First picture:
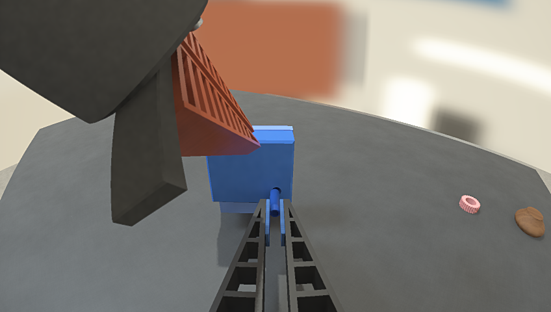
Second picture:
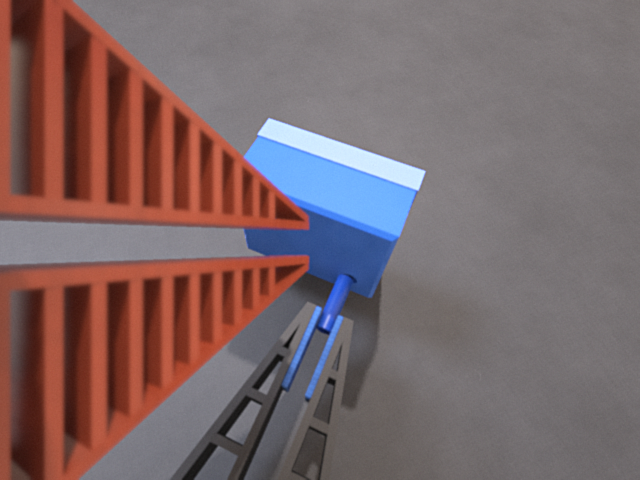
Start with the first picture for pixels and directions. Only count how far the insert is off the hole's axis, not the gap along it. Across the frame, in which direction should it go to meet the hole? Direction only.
right

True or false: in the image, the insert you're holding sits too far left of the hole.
True

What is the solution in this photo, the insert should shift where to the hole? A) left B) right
B
